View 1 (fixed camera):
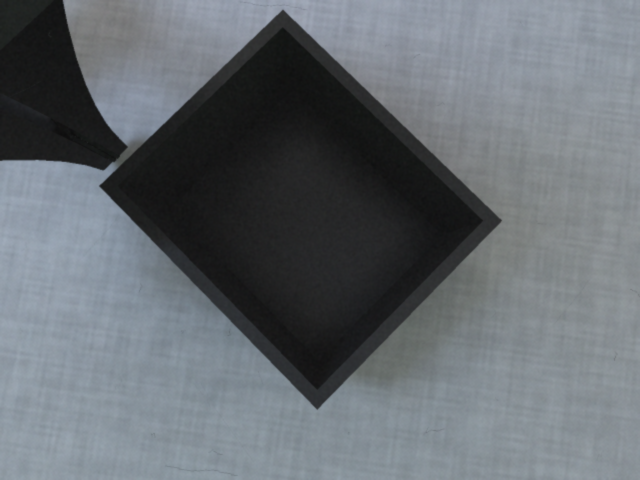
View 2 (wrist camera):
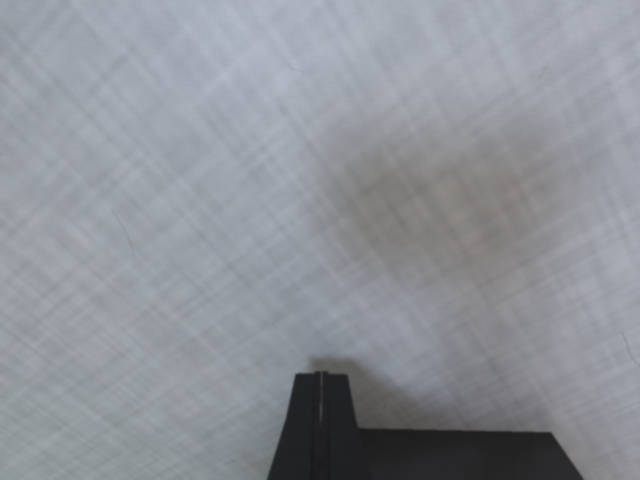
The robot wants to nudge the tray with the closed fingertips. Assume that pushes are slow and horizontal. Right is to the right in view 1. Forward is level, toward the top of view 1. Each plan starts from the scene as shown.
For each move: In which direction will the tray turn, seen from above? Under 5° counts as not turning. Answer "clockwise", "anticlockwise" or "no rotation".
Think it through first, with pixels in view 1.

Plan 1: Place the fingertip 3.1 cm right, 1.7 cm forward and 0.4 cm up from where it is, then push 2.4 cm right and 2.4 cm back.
Center of mass: (303, 216)
Path: (184, 104) to (244, 164)
Looking along the push, its line passes 0.1 cm right of the center of mass.
That leaves almost no lever to turn it.
Answer: no rotation

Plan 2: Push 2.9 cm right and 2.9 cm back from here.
Center of mass: (303, 216)
Path: (108, 150) to (180, 223)
Looking along the push, its line passes 3.5 cm right of the center of mass.
Pushing on the right turns it counterclockwise.
Answer: anticlockwise

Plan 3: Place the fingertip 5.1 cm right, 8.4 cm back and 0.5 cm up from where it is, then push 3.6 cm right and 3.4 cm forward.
Center of mass: (303, 216)
Path: (231, 370) to (328, 278)
Looking along the push, its line passes 2.3 cm right of the center of mass.
Pushing on the right turns it counterclockwise.
Answer: anticlockwise

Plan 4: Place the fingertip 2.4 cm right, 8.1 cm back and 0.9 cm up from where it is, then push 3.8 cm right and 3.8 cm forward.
Center of mass: (303, 216)
Path: (156, 362) to (263, 257)
The line of the push goes through the center of mass.
That leaves almost no lever to turn it.
Answer: no rotation

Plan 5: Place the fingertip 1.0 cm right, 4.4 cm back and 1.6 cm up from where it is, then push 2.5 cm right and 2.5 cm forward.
Center of mass: (303, 216)
Path: (113, 261) to (185, 191)
Looking along the push, its line passes 3.6 cm left of the center of mass.
Pushing on the left turns it clockwise.
Answer: clockwise

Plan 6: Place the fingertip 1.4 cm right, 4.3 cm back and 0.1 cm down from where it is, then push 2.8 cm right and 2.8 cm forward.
Center of mass: (303, 216)
Path: (143, 260) to (216, 188)
Looking along the push, its line passes 3.4 cm left of the center of mass.
Pushing on the left turns it clockwise.
Answer: clockwise

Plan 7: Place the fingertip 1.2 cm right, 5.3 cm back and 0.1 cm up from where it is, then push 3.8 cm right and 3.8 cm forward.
Center of mass: (303, 216)
Path: (135, 286) to (234, 188)
Looking along the push, its line passes 2.8 cm left of the center of mass.
Pushing on the left turns it clockwise.
Answer: clockwise

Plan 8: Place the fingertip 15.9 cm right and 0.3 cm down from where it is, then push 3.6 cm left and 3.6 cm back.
Center of mass: (303, 216)
Path: (509, 151) to (420, 242)
Looking along the push, its line passes 3.8 cm left of the center of mass.
Pushing on the left turns it clockwise.
Answer: clockwise
